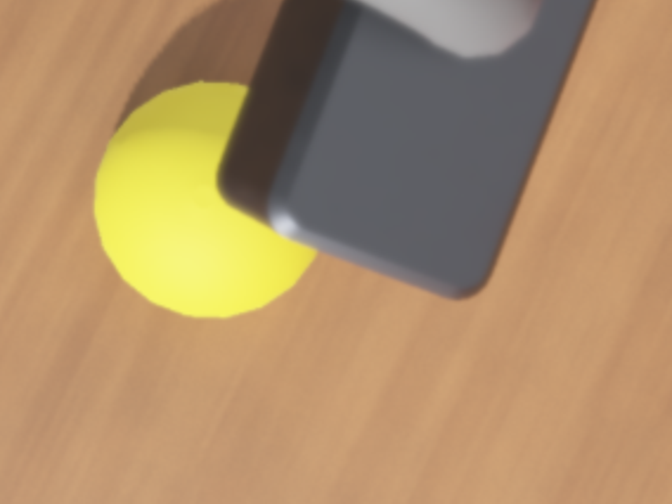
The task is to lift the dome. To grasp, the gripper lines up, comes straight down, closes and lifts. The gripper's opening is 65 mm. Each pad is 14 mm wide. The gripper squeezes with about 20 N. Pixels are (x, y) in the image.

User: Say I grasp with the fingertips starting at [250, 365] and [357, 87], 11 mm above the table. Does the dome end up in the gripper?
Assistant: No
